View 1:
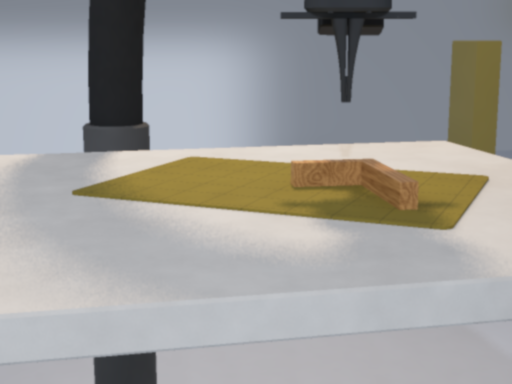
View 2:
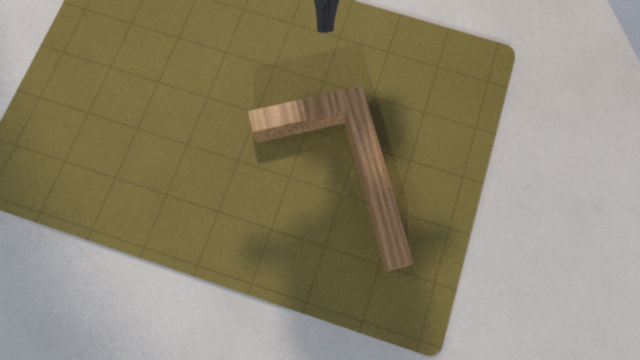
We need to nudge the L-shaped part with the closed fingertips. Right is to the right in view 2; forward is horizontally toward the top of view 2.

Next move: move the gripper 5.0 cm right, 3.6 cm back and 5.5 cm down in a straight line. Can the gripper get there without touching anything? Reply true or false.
true
